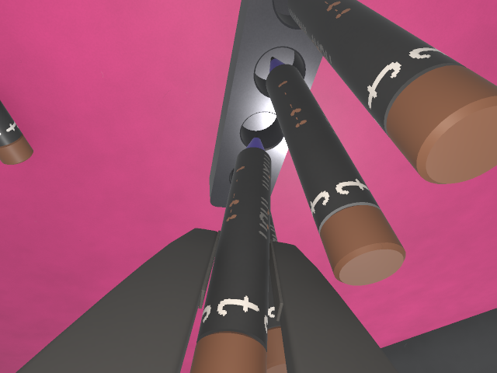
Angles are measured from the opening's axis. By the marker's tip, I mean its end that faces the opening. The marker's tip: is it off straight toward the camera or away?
Away, by 11°.
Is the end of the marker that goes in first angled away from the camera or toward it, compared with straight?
away
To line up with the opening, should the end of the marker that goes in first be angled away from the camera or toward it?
toward
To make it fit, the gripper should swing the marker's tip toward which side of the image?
Left
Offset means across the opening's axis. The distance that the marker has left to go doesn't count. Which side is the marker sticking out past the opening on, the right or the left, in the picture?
left
